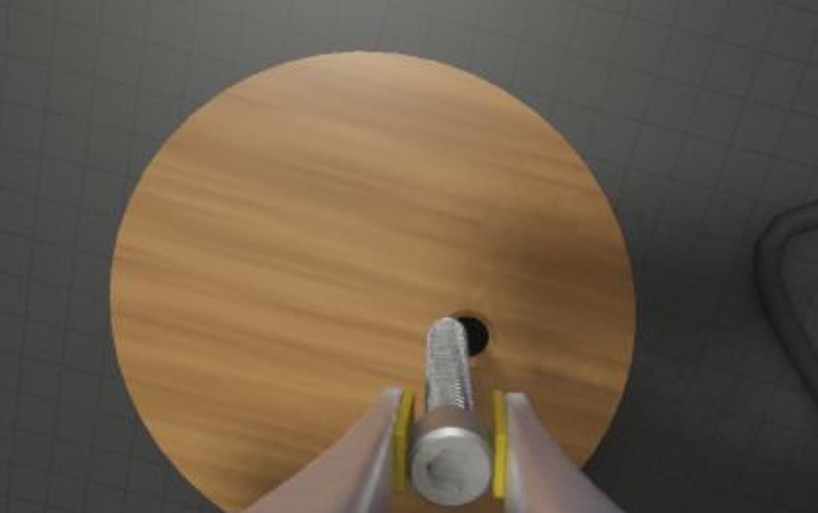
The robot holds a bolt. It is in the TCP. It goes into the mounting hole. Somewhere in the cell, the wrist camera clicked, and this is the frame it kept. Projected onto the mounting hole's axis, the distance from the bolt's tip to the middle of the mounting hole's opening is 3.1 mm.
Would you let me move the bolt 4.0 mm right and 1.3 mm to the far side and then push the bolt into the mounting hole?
No. Tilt the bolt's tail end 3 degrees left and 3 degrees to the near side, pivoting on its tip. Then make that move, and guide it straight in.
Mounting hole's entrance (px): (466, 339)
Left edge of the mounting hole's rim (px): (444, 337)
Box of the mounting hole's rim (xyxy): [444, 317, 488, 359]
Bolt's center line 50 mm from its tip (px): (450, 455)
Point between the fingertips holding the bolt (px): (453, 415)
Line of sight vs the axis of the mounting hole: 17 degrees
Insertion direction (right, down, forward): [0.04, -0.30, 0.95]
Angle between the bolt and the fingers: 5 degrees
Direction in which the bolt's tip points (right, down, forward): [0.00, -0.35, 0.94]
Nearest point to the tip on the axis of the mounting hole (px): (466, 343)
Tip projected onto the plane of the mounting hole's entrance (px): (447, 331)
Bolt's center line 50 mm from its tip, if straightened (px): (434, 438)
